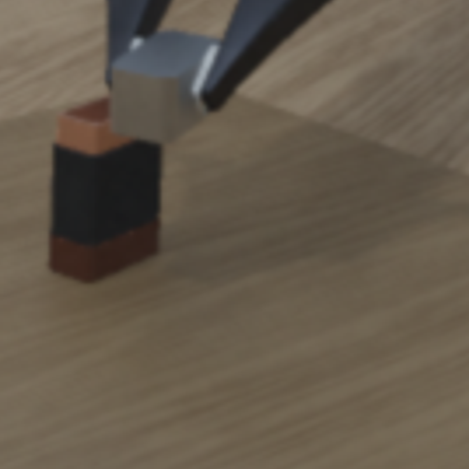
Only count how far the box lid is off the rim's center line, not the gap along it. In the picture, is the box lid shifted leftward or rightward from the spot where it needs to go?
It's shifted rightward.
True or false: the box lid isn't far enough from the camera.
True
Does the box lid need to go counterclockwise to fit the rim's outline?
No
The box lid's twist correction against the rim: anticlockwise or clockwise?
The twist correction is clockwise.
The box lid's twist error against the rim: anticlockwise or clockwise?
The twist error is anticlockwise.
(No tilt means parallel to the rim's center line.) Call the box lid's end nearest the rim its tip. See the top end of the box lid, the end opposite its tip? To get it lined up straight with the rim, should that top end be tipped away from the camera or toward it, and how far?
Away from the camera, 3 degrees.
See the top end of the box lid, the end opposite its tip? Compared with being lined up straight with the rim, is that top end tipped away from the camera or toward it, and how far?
Toward the camera, 3 degrees.
